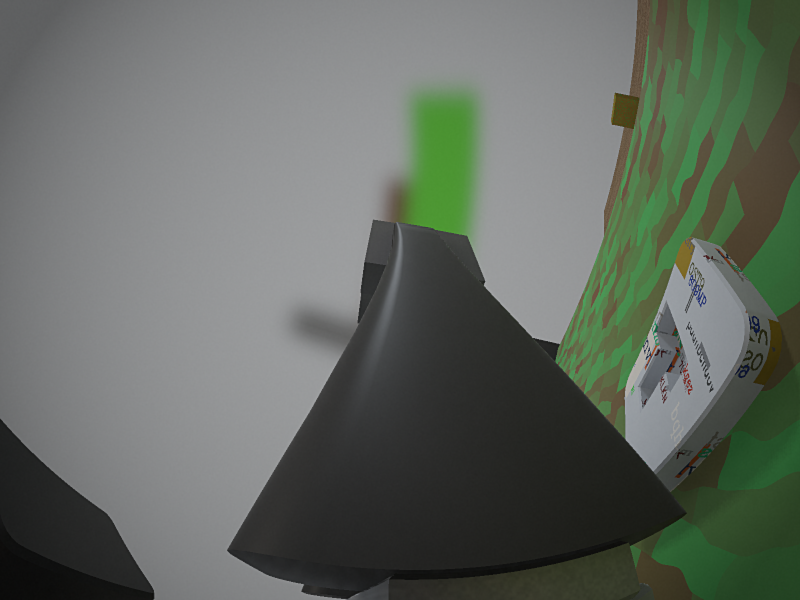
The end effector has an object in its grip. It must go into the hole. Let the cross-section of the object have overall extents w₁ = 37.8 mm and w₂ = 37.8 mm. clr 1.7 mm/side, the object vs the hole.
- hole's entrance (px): [657, 366]
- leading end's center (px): [462, 294]
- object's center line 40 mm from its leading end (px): [368, 279]
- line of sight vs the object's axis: 73.7°
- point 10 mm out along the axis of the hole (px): [638, 362]
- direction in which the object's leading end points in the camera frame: [0.98, 0.14, 0.10]
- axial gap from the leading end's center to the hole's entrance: 93.8 mm
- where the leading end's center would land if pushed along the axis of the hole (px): [672, 340]
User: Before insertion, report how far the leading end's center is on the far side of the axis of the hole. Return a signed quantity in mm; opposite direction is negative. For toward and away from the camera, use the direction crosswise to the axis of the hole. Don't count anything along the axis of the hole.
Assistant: -10.5
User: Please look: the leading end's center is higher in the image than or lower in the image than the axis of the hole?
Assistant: higher
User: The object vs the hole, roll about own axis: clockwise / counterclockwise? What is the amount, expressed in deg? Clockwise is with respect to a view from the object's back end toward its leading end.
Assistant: 0.0°
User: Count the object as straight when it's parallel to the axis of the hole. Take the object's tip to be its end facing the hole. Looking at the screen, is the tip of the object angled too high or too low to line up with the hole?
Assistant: Too high
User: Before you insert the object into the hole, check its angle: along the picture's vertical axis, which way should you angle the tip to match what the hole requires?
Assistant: Down
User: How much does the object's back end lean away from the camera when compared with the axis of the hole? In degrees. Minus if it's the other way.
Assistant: -29.7
